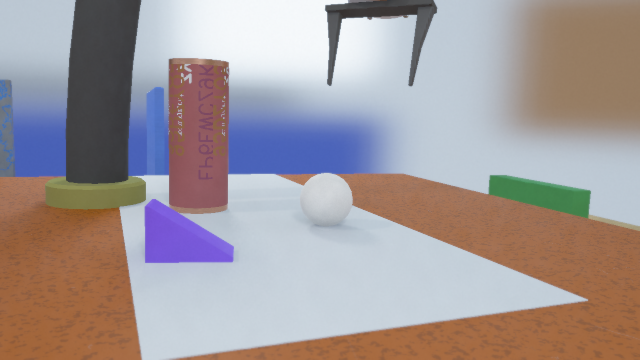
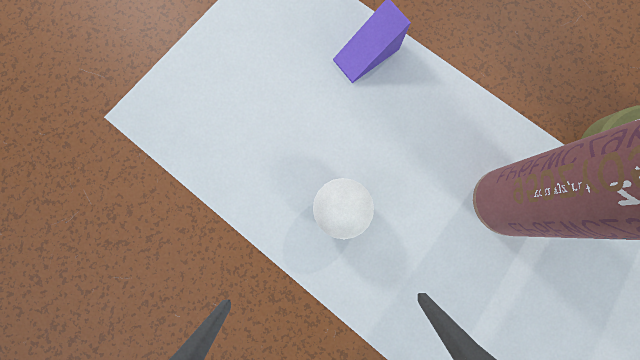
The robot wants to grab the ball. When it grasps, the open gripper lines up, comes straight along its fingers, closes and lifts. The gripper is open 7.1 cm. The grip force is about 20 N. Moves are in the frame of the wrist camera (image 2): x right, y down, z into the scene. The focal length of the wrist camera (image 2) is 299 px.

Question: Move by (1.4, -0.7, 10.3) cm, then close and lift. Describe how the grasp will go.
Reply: A finger catches its edge, and pushes it aside.

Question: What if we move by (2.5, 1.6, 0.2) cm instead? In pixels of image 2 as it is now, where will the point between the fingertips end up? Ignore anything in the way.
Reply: (387, 341)

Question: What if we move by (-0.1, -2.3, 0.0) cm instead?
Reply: (322, 239)

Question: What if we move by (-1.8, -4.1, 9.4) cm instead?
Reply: (296, 186)

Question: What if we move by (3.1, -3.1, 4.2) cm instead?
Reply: (383, 208)

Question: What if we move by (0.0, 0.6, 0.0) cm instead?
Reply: (324, 317)

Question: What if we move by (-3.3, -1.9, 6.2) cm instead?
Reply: (267, 225)

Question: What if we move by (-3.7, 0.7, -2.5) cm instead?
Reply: (202, 358)

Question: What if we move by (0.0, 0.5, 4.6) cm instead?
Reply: (322, 275)
